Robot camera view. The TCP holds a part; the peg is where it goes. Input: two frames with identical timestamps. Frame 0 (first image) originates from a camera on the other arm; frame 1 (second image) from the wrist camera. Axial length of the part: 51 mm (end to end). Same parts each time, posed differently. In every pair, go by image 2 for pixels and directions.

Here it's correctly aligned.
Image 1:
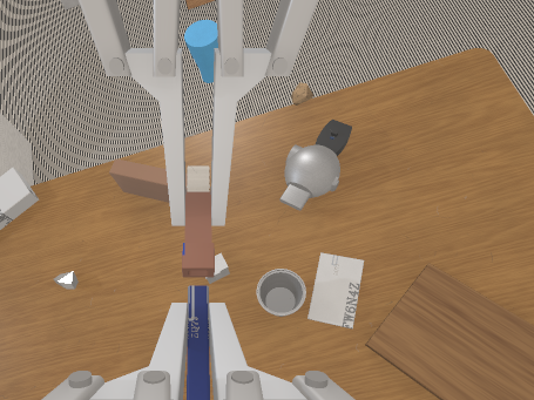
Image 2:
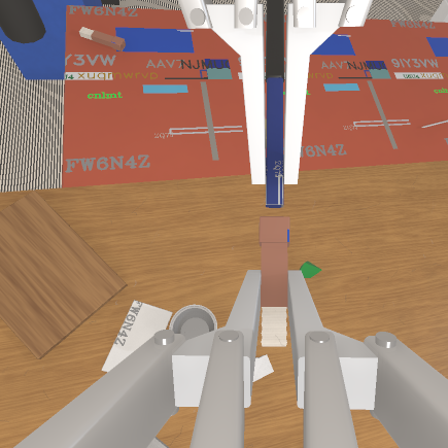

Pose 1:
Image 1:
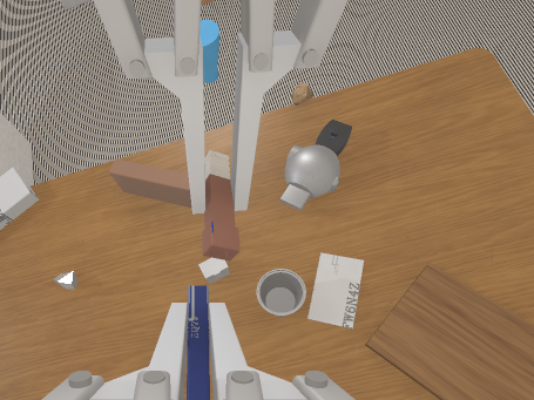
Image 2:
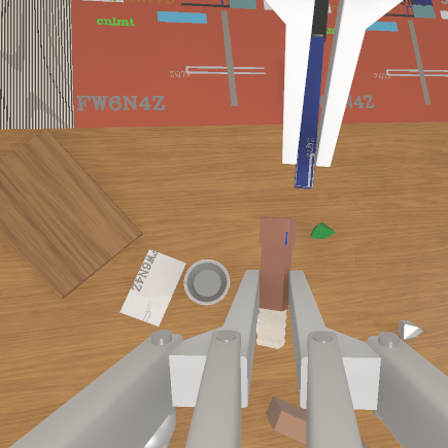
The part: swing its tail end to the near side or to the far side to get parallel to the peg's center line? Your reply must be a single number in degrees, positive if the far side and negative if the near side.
-1.8
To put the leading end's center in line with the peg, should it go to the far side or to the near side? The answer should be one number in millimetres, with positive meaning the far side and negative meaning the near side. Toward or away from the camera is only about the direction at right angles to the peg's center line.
1.9
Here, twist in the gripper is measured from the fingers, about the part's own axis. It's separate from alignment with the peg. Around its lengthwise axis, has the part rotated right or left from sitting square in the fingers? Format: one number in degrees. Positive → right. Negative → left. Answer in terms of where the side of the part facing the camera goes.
-24.0
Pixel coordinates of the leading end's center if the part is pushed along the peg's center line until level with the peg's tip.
[281, 184]
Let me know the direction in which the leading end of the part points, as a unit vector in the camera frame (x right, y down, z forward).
[0.07, -1.00, 0.03]

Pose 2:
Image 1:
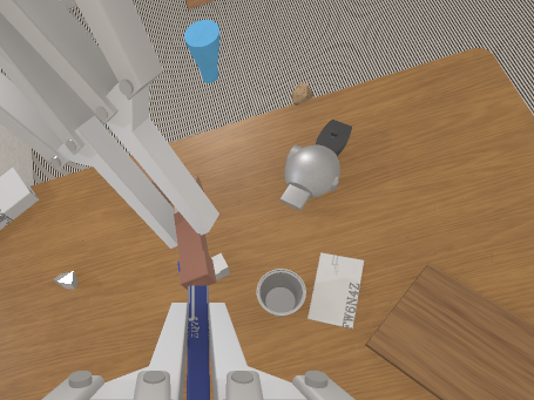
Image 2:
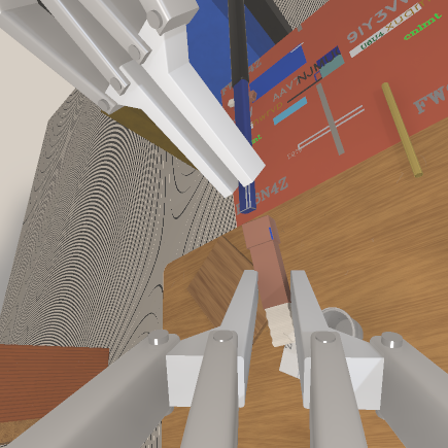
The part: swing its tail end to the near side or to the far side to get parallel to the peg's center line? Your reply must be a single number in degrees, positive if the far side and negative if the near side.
2.6
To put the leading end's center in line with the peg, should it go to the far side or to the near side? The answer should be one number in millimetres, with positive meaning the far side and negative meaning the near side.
-3.9
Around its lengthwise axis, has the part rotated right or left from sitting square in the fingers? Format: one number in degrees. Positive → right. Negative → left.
-20.8
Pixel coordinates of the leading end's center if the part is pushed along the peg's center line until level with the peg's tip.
[257, 213]
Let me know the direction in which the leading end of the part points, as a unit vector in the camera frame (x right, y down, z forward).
[-0.23, -0.92, 0.31]

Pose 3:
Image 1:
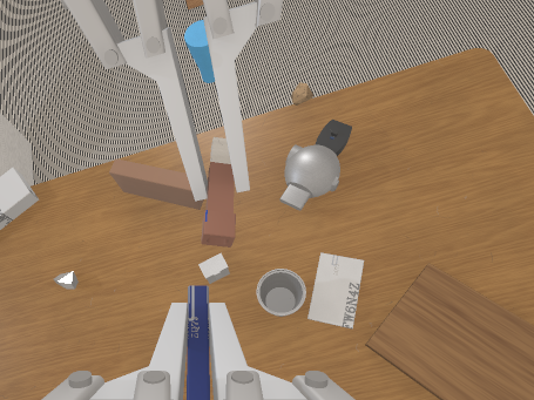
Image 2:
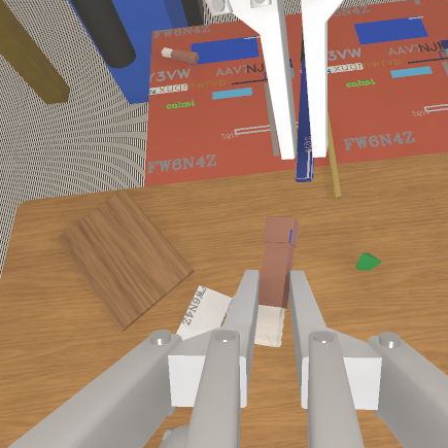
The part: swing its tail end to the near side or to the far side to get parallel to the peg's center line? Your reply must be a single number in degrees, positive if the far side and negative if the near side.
0.6
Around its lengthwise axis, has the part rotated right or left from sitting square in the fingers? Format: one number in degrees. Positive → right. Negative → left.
-20.0
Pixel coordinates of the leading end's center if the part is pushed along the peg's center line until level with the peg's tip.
[286, 178]
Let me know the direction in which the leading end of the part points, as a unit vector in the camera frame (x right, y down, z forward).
[0.14, -0.95, 0.26]
